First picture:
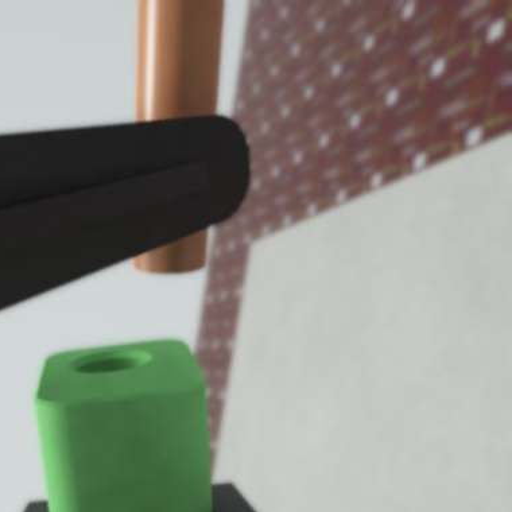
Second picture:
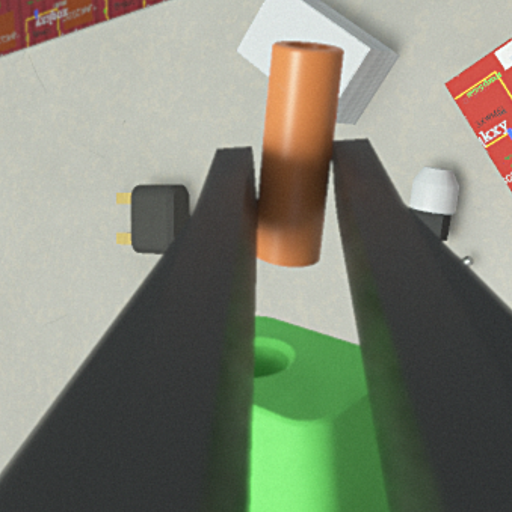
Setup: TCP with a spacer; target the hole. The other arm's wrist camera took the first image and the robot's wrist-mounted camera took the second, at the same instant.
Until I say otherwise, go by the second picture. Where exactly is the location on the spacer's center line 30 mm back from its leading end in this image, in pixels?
(307, 54)
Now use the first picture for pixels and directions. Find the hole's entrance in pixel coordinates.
(109, 361)
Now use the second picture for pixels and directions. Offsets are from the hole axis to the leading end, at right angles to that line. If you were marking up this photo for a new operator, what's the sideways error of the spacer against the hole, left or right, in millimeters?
Right, 6.1 mm
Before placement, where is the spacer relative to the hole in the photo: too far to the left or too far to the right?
It's too far to the right.
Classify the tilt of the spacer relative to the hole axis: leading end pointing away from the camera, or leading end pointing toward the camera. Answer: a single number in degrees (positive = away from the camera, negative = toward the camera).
+1
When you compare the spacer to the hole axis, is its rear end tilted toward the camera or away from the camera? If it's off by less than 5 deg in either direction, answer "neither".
neither
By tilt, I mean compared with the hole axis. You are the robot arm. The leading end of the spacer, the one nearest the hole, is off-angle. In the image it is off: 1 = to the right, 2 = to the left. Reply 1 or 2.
2
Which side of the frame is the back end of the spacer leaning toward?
Right
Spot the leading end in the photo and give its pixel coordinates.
(286, 253)
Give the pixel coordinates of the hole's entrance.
(252, 356)
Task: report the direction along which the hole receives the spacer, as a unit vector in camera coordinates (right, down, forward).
[0.10, 0.98, 0.20]
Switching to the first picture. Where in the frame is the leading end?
(169, 264)
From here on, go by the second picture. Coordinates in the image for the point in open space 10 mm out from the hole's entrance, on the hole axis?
(247, 291)
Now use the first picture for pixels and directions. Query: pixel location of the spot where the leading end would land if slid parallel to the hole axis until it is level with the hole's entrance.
(175, 352)
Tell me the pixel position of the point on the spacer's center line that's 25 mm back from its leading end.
(178, 57)
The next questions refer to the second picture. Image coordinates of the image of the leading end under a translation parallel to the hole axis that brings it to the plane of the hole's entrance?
(292, 331)
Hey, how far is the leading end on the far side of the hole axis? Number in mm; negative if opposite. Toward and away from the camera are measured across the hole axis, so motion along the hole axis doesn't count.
+7.4
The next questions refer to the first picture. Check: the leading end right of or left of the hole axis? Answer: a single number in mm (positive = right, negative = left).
+9.5
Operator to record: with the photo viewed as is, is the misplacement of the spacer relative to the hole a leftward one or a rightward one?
Rightward
